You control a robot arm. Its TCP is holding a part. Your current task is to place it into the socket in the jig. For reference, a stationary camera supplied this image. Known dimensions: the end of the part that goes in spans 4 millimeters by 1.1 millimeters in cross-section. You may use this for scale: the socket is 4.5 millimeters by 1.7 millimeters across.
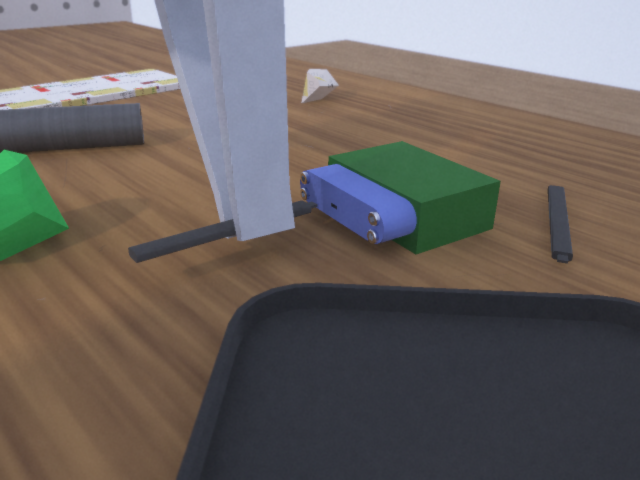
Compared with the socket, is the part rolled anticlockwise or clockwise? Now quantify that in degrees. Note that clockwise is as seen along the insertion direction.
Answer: Hard to tell from this view: somewhere between 30.0 degrees clockwise and 17.0 degrees anticlockwise. I'd look again from closer, or from another side.
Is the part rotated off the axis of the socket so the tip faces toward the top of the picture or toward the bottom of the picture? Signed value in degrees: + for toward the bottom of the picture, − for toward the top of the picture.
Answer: -1.4
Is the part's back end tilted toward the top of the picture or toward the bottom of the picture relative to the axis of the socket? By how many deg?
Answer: 1.4 degrees down
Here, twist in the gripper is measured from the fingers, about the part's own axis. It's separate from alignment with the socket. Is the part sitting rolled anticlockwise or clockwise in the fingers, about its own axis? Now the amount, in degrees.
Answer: Can't tell exactly from this view: somewhere between 38.0 degrees clockwise and 10.0 degrees anticlockwise. I'd look again from closer, or from another side.
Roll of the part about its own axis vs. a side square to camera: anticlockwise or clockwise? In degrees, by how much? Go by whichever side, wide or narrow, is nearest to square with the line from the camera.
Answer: Can't tell exactly from this view: somewhere between 38.0 degrees clockwise and 9.0 degrees anticlockwise. A closer look or another angle would help.
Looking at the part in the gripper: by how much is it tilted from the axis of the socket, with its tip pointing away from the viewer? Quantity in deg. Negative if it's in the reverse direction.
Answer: 4.7
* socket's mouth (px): [333, 206]
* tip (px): [314, 204]
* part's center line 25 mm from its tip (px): [264, 218]
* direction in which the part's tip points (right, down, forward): [0.79, -0.25, 0.56]
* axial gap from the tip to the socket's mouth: 8 mm
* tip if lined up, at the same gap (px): [317, 210]
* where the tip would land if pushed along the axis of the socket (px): [331, 199]
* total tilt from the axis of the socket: 4.9 degrees
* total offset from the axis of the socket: 3 mm
